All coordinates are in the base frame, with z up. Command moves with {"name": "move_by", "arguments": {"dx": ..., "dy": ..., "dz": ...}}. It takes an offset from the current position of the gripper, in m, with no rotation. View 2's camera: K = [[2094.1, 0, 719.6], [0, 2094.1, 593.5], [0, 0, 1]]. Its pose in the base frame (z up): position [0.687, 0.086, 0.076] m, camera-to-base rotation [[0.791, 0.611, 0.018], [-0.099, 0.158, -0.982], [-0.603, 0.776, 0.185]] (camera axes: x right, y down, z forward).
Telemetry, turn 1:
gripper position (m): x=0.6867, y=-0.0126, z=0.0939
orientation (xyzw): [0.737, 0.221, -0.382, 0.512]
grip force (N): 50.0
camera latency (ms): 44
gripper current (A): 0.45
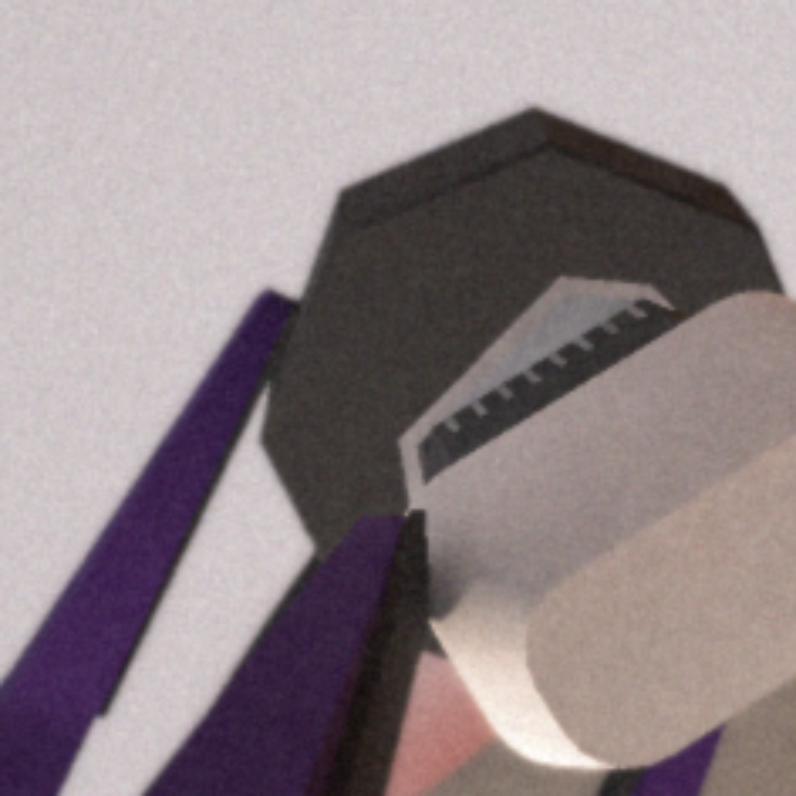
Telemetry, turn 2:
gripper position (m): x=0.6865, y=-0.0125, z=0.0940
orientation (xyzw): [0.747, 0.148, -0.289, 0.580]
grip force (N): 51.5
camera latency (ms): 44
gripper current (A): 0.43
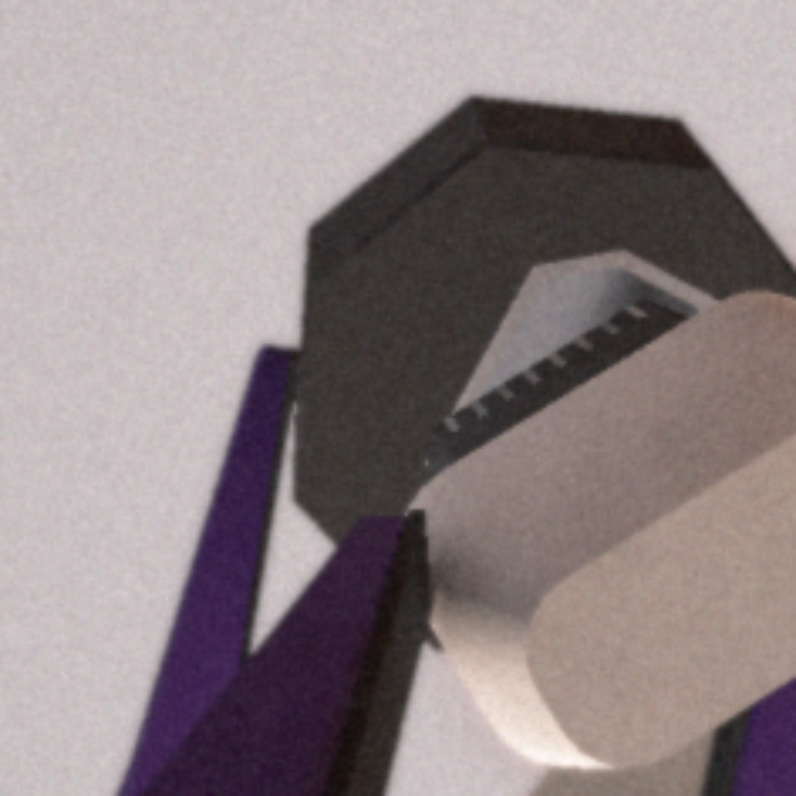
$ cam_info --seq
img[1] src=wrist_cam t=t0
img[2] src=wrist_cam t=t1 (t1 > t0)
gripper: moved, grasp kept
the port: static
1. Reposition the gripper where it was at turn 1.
{"name": "move_by", "arguments": {"dx": 0.0002, "dy": -0.0001, "dz": -0.0001}}
